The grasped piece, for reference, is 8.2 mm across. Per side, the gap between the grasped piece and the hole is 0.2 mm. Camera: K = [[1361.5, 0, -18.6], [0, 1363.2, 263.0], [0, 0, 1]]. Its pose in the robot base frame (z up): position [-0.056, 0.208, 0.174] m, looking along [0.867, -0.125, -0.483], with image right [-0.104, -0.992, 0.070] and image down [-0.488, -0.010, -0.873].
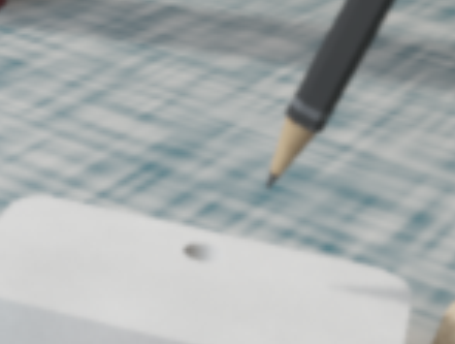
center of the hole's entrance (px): (203, 252)
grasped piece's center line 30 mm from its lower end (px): (341, 52)
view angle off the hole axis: 63°
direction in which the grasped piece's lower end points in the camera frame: [-0.38, 0.83, 0.42]
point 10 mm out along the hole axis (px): (210, 209)
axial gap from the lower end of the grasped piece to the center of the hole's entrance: 19 mm
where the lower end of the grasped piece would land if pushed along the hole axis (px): (251, 271)
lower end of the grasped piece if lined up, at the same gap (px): (217, 170)
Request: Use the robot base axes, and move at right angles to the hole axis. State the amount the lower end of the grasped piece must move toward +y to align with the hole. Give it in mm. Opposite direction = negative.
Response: 8
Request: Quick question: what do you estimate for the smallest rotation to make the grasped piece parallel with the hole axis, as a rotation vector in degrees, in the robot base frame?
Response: [-18, 0, 0]
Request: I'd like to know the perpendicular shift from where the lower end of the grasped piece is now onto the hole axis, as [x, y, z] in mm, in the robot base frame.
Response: [7.9, 8.1, 0.0]
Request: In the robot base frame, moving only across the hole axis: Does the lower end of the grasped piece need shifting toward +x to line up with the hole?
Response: yes
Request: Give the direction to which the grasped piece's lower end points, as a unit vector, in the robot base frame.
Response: [0.00, 0.32, -0.95]
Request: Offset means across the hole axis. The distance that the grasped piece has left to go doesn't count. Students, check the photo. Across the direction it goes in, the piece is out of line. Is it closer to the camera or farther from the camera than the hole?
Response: Closer
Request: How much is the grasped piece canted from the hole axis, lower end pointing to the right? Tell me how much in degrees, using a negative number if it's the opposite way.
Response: -17
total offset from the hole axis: 11 mm
